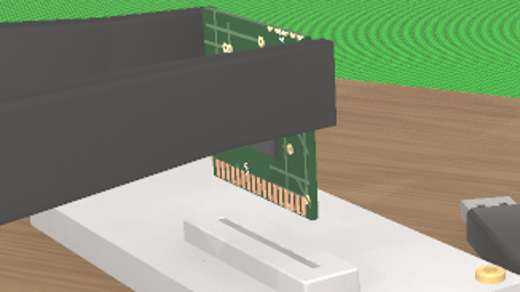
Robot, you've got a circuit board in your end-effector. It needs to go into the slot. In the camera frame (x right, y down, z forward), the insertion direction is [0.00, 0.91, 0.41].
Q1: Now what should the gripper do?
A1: It's lined up and straight, so slide it straight in.
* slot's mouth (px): [266, 241]
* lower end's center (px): [263, 196]
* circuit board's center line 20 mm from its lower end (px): [258, 96]
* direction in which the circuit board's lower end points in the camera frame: [0.00, 0.91, 0.41]
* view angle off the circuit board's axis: 72°
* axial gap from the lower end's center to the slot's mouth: 9.3 mm
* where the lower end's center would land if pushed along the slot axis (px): [266, 241]
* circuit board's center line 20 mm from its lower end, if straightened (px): [258, 96]
